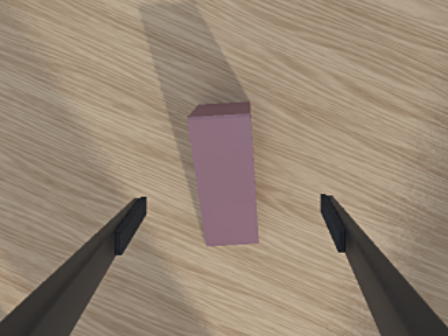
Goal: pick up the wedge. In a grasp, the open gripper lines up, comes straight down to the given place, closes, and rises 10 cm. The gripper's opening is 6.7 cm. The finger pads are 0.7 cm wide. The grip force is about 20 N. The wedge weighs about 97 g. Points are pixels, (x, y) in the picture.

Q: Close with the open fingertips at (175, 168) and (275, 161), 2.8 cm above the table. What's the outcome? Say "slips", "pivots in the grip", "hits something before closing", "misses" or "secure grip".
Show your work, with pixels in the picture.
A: Way in: clear.
The fingers overlap it by 0.7 cm from their tips.
Width at the pads: 3.8 cm
Once gripped, the pads press on it head-on.
Weight: about 97 g
Center of mass: (225, 159), 0.1 cm horizontally from the middle of where it's gripped
The pads can hold that.
Answer: secure grip
